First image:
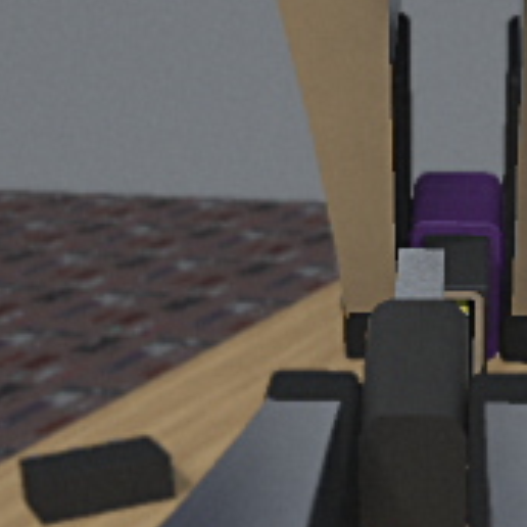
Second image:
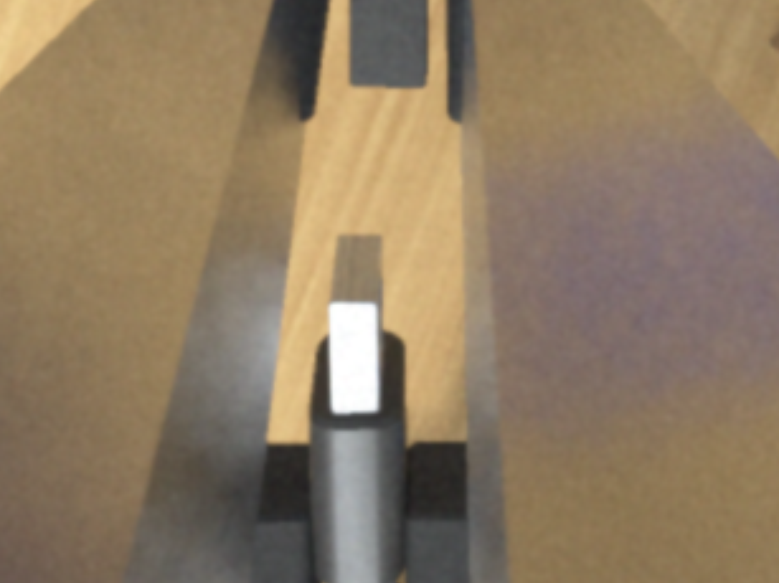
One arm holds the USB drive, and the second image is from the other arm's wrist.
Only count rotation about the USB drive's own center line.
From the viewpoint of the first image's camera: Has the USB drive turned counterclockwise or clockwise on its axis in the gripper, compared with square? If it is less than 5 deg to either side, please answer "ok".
ok
